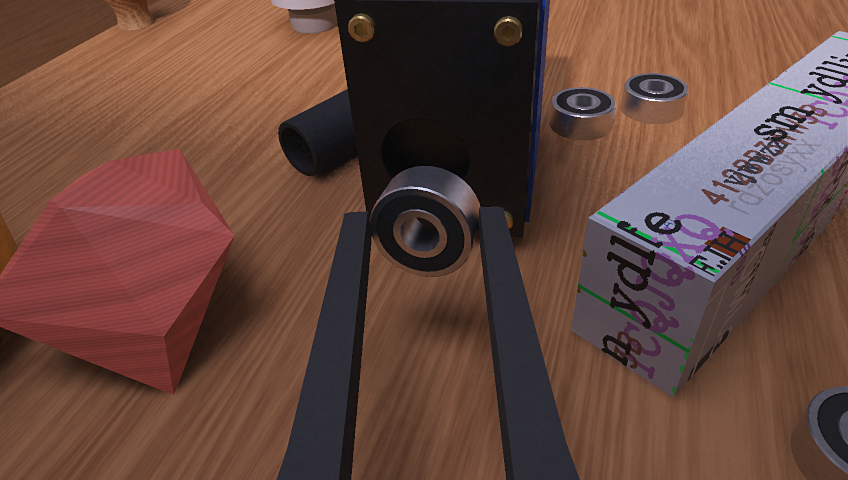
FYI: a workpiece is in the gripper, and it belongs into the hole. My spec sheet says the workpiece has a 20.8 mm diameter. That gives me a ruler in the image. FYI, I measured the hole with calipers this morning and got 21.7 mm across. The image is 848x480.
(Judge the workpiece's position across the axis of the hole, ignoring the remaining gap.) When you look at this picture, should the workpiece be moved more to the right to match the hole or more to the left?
left
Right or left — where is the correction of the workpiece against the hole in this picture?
Left
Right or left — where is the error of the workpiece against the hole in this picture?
Right
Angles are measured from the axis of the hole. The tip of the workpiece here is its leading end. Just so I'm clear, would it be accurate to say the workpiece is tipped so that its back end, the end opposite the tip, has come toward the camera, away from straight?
Yes
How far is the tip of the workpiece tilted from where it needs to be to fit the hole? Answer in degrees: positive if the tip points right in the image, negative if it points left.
+6°
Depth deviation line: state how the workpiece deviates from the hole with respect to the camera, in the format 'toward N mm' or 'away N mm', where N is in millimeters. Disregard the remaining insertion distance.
toward 6.0 mm
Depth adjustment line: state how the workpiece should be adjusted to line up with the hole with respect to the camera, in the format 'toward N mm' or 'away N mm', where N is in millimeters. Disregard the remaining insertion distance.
away 6.0 mm
